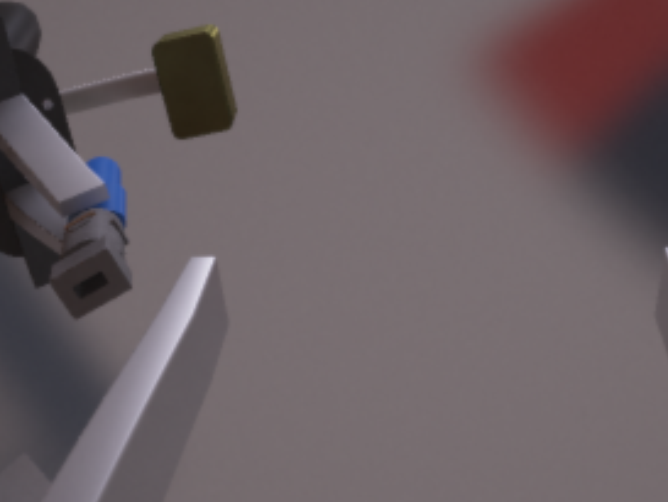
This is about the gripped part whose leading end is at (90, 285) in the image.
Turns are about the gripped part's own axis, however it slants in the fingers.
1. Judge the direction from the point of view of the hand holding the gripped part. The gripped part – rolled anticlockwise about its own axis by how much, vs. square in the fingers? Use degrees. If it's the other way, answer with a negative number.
-14
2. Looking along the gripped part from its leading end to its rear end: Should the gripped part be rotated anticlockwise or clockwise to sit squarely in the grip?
Clockwise
